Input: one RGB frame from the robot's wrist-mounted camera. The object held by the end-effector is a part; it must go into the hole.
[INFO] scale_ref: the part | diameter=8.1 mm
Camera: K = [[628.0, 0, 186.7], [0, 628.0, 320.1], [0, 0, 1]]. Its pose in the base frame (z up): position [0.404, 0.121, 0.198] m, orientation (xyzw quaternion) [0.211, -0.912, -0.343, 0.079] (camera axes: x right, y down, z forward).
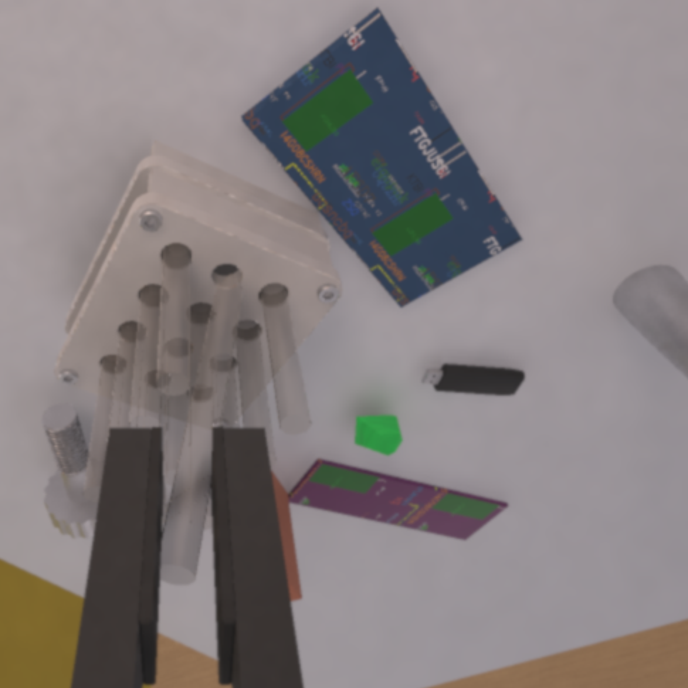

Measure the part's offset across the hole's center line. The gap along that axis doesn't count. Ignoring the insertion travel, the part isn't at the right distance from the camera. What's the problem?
It's too close to the camera.
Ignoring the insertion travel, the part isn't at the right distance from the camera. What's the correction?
Move it farther from the camera.
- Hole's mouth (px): (226, 276)
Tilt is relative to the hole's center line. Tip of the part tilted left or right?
Right
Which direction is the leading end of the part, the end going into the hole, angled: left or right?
right
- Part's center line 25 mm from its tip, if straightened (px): (237, 331)
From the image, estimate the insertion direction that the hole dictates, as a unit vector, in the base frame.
[0.00, 0.00, -1.00]
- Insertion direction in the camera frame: [0.00, -0.66, 0.75]
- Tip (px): (232, 276)
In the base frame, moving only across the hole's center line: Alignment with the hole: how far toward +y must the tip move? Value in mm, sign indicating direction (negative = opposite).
2.8
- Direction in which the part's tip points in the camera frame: [0.17, -0.66, 0.74]
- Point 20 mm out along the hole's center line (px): (229, 319)
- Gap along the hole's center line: 3.1 mm
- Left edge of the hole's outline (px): (211, 277)
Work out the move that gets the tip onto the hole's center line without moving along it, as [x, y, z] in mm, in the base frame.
[0.3, 2.8, 0.0]
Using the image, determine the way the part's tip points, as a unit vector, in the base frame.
[-0.15, -0.08, -0.99]
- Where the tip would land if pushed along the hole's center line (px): (231, 270)
